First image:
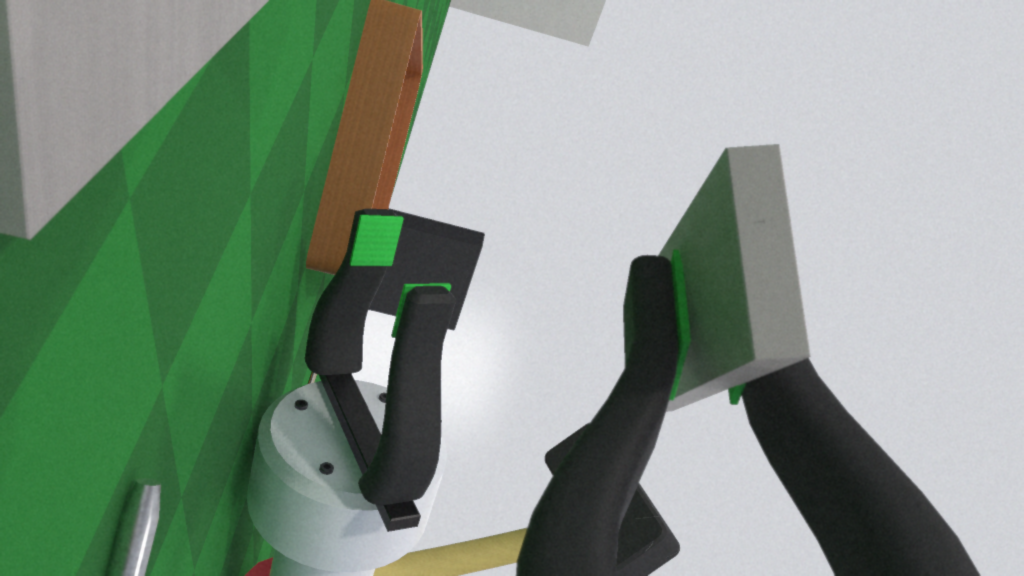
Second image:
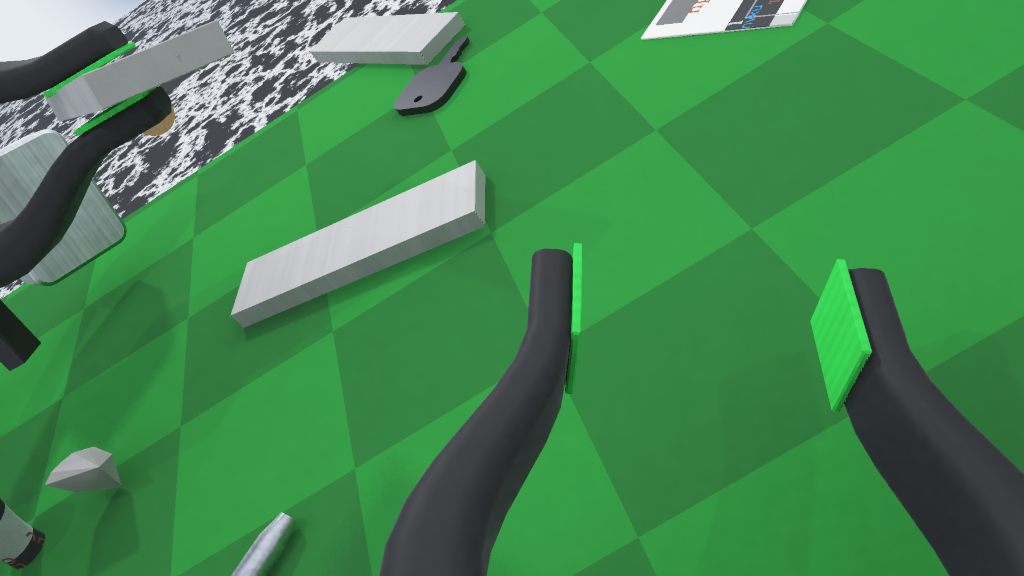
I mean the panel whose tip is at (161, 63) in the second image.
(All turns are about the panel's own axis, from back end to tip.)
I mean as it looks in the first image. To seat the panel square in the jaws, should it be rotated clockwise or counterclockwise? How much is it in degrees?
8° clockwise
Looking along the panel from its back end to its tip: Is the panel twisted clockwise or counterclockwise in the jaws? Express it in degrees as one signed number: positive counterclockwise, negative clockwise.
8
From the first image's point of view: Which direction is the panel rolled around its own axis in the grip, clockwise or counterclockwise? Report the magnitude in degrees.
8° counterclockwise
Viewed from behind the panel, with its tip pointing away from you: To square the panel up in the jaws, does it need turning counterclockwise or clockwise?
clockwise
